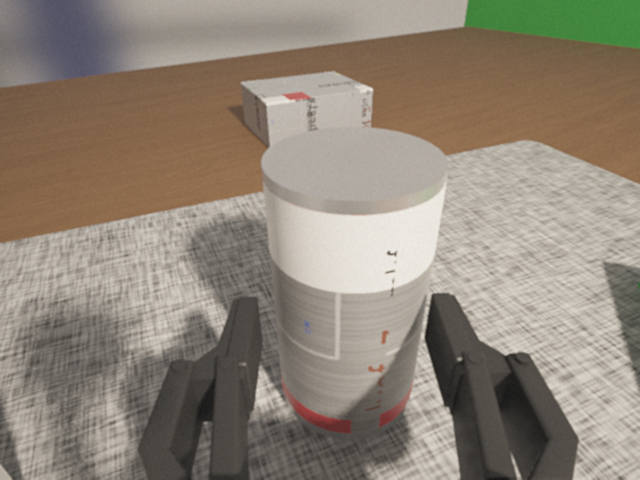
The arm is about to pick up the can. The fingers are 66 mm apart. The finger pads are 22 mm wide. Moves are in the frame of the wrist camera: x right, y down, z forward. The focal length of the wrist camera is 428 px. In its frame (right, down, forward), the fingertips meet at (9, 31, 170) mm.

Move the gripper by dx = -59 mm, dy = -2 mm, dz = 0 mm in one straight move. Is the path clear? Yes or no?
No

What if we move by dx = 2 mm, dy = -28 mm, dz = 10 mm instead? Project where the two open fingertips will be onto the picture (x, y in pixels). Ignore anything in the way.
(267, 248) and (425, 245)

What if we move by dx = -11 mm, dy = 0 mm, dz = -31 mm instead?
(212, 337) and (416, 333)

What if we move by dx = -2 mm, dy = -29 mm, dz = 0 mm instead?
(256, 245) and (422, 242)

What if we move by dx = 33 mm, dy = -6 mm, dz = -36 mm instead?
(348, 322) and (559, 318)
